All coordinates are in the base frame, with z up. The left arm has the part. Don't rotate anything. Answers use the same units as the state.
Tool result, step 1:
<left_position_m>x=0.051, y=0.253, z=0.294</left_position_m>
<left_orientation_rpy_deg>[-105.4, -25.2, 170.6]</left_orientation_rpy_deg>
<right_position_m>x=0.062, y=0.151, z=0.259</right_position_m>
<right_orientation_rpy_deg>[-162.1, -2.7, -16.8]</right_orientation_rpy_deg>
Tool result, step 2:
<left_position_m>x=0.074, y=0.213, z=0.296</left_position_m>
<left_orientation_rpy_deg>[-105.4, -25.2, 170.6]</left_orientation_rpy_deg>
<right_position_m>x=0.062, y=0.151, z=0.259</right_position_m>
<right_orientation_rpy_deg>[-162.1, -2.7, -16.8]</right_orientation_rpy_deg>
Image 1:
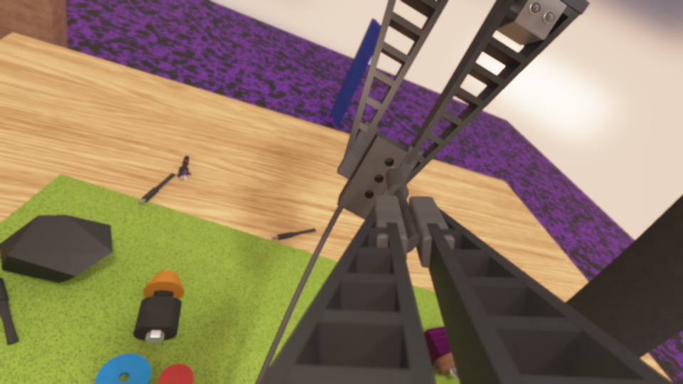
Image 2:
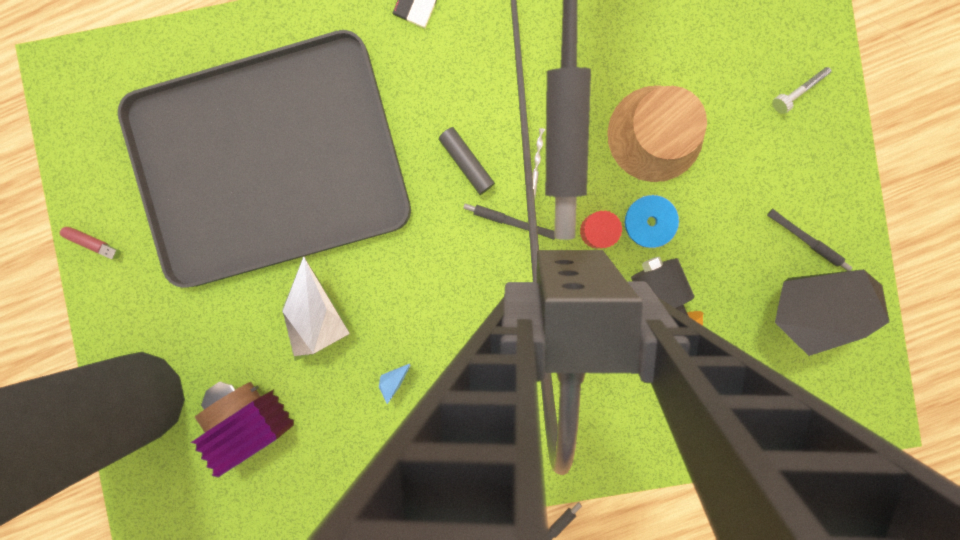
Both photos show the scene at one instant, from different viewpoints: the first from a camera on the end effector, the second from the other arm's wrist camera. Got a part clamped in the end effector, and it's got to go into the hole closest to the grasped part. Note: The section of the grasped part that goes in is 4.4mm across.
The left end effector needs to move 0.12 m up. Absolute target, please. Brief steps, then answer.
Now at x=0.074, y=0.213, z=0.296
Move by x=0.000, y=0.000, z=0.120
x: 0.074 + 0.000 = 0.074
y: 0.213 + 0.000 = 0.213
z: 0.296 + 0.120 = 0.416
Answer: x=0.074, y=0.213, z=0.416
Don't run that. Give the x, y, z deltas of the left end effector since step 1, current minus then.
x=0.023, y=-0.040, z=0.002
